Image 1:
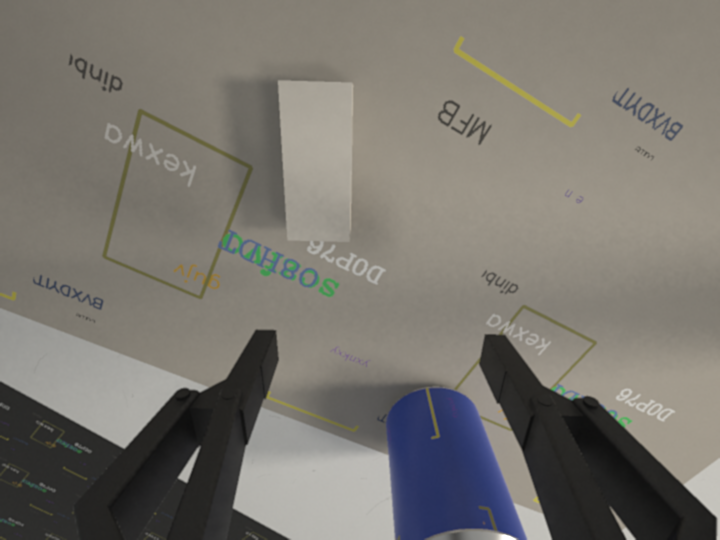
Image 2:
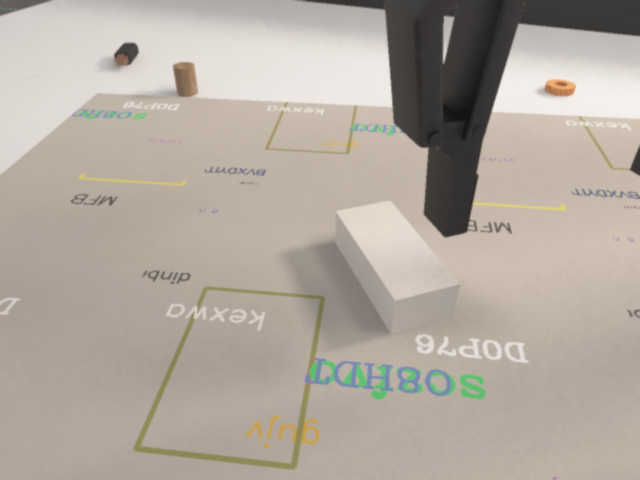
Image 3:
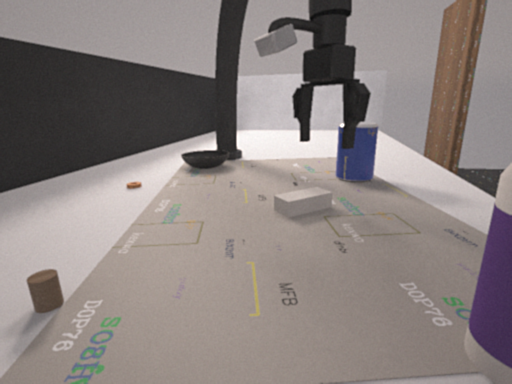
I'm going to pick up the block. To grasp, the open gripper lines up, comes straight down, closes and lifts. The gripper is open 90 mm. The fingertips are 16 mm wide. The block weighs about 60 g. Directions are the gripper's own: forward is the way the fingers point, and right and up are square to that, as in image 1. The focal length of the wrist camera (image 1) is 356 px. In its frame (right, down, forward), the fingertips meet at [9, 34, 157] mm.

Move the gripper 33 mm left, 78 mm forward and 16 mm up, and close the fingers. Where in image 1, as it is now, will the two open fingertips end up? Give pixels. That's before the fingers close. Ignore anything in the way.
[250, 248] and [394, 251]

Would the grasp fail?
Yes
